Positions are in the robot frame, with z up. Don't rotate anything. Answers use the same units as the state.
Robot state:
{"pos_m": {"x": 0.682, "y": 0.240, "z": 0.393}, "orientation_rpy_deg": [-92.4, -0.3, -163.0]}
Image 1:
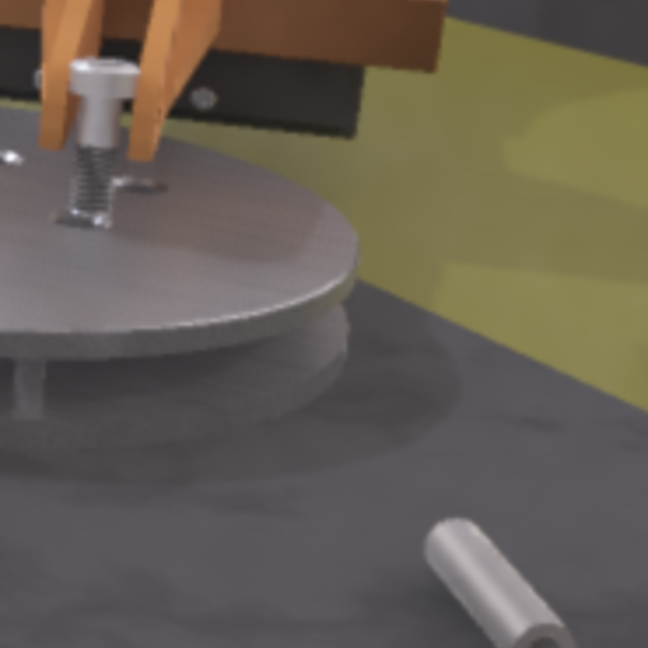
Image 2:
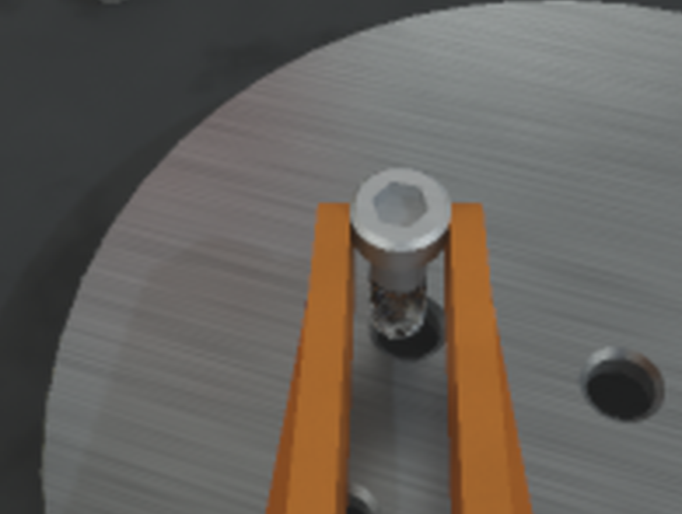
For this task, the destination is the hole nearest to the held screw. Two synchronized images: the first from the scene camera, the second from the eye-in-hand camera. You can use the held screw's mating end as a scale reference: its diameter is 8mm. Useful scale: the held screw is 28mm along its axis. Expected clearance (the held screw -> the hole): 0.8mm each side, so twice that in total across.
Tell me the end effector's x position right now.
0.682

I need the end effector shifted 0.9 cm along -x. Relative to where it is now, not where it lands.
{"x": -0.009, "y": 0.000, "z": 0.000}

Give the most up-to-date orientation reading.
[-92.4, -0.3, -163.0]
